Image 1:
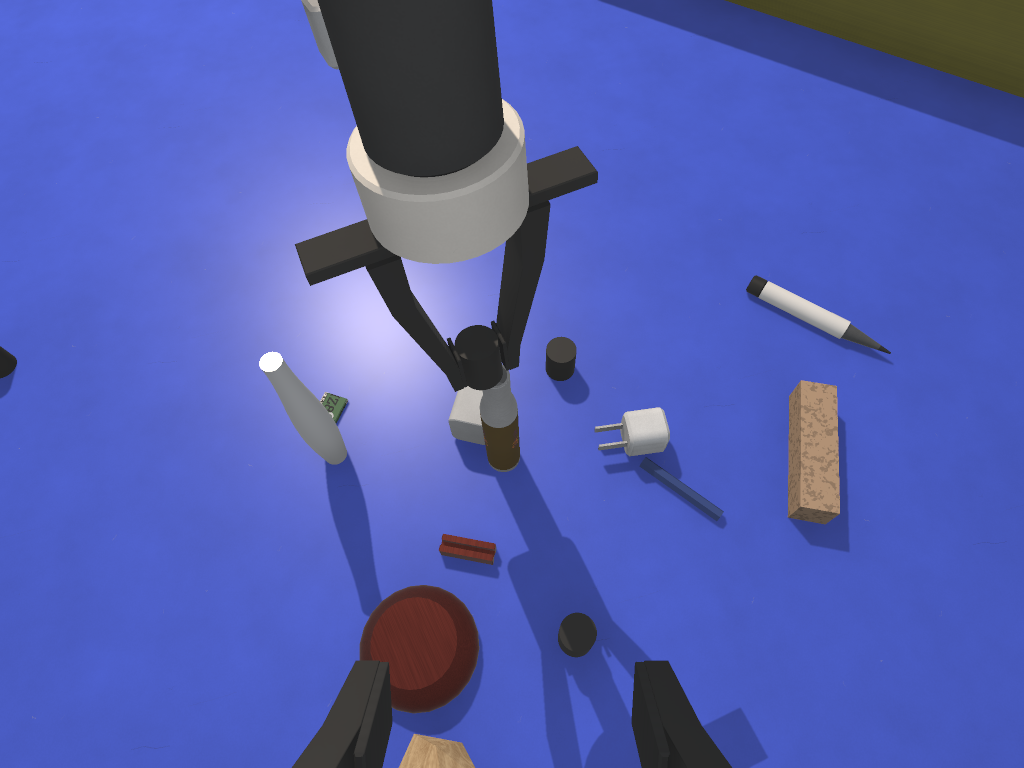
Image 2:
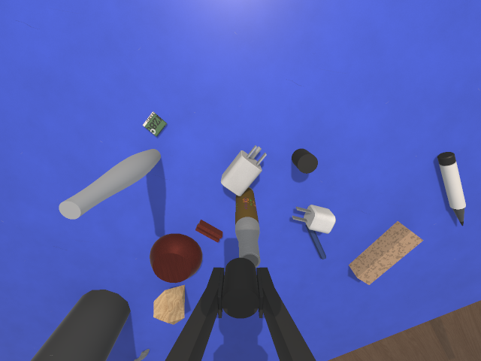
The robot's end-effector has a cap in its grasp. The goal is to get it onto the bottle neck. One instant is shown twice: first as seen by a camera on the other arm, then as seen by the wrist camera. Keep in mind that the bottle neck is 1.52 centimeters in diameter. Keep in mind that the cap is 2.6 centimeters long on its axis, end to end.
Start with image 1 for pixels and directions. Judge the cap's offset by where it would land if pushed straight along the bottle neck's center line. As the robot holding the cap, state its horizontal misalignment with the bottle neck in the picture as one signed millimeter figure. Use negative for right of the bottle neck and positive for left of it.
+6.1 mm

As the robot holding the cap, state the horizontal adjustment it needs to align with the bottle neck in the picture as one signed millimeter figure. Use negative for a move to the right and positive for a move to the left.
-6.1 mm

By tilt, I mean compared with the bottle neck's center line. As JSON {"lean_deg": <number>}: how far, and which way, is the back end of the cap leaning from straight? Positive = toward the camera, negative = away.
{"lean_deg": -5.0}

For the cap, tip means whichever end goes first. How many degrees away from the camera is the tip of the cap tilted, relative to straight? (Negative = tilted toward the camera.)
-5.0°

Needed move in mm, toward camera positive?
-2.2 mm

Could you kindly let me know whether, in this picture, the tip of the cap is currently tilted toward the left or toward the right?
The tip is tilted toward the right.
